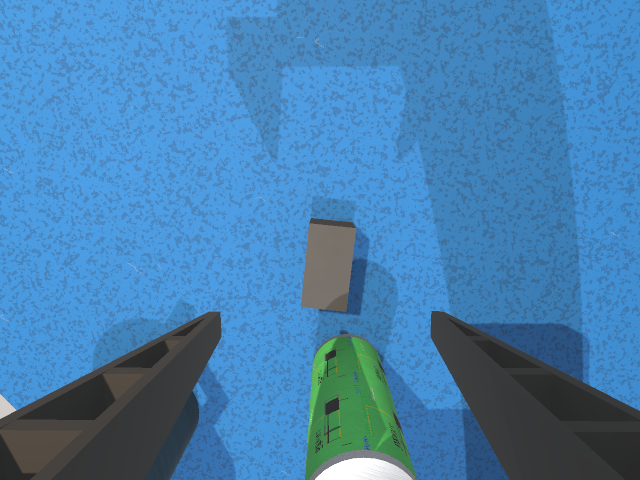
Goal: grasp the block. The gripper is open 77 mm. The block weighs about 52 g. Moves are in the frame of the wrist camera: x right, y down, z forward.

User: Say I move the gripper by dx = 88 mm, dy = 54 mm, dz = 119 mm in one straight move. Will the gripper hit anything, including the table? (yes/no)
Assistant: yes

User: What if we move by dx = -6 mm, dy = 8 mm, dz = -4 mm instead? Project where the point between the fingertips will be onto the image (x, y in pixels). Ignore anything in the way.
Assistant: [308, 350]

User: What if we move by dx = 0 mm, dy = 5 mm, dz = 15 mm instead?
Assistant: [325, 327]
